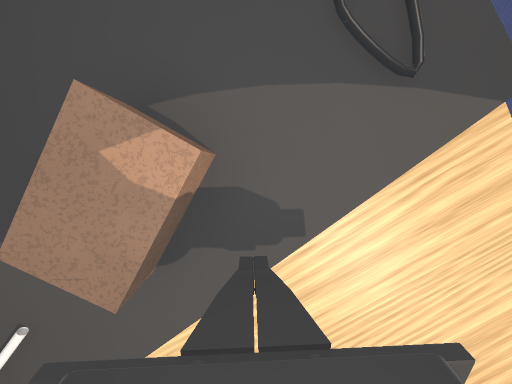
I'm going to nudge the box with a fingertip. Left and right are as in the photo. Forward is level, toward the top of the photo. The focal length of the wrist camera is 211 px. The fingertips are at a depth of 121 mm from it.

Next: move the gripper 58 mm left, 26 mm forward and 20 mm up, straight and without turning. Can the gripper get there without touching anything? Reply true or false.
false

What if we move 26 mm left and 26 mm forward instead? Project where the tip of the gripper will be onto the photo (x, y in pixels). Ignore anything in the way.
(205, 217)
